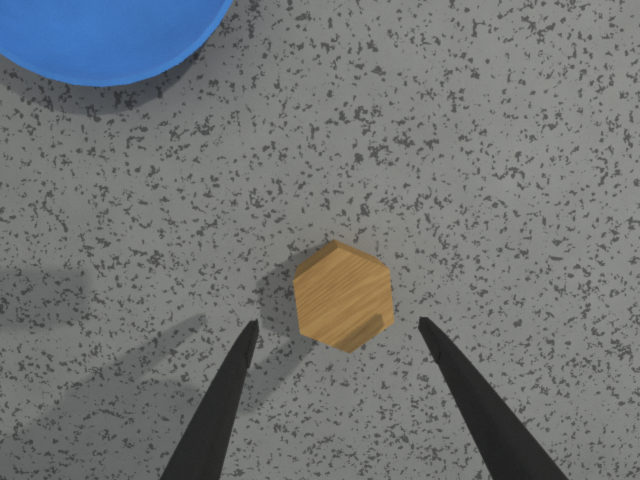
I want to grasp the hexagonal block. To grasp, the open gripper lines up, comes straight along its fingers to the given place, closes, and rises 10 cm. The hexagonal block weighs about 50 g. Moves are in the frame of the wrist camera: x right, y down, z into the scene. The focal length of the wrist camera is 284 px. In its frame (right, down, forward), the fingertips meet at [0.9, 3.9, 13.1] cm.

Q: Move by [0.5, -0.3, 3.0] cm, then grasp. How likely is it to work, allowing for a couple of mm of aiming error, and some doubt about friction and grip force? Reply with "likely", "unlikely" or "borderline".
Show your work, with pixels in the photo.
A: Open fingertips: [279, 303] and [409, 301]
Their height above the table: 2.7 cm
Way in: clear.
The fingers overlap it by 1.1 cm from their tips.
Width at the pads: 5.2 cm
Once gripped, the pads press on it about 5° from head-on.
Weight: about 50 g
Center of mass: [341, 291]
The pads can hold that.
Answer: likely
